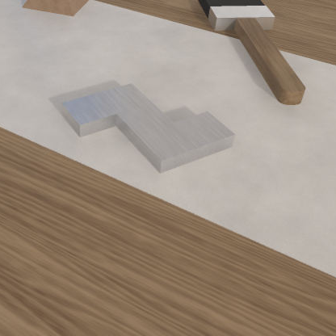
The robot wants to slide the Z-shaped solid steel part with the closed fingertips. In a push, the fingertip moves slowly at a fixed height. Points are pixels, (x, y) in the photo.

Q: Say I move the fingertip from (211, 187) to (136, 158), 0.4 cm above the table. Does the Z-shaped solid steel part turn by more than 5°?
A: Yes
